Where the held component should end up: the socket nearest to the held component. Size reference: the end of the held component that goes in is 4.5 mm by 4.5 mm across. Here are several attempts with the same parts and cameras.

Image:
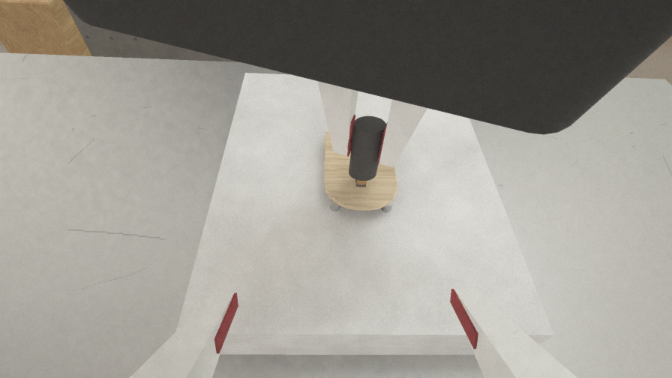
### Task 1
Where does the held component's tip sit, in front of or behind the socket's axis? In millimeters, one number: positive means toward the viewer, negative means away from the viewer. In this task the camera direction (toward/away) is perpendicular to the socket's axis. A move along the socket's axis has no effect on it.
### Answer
0

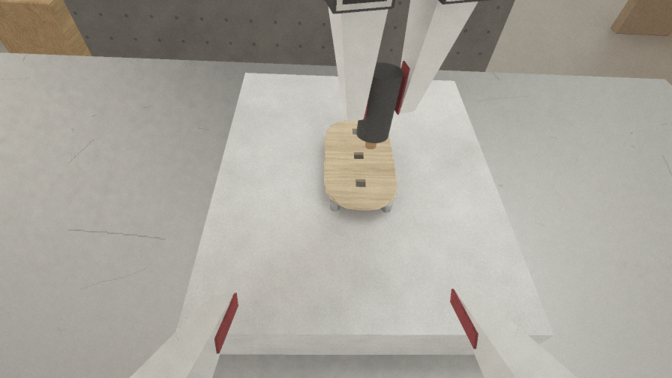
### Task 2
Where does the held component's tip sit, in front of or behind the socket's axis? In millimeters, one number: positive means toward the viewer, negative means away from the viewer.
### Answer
+3
